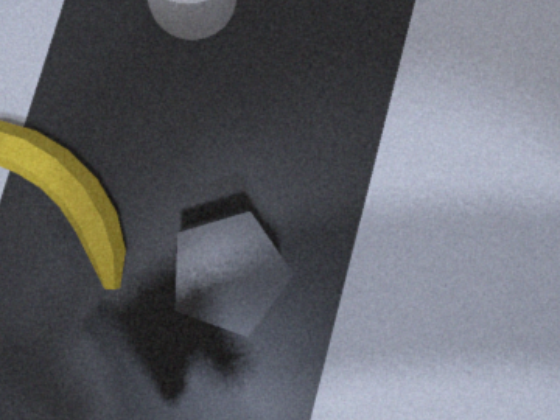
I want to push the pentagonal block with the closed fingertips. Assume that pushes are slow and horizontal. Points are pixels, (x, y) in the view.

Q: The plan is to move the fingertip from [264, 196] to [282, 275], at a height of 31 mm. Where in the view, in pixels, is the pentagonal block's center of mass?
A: [227, 266]

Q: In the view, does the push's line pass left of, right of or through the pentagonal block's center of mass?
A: Right of it

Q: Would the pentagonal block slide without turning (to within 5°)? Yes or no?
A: No
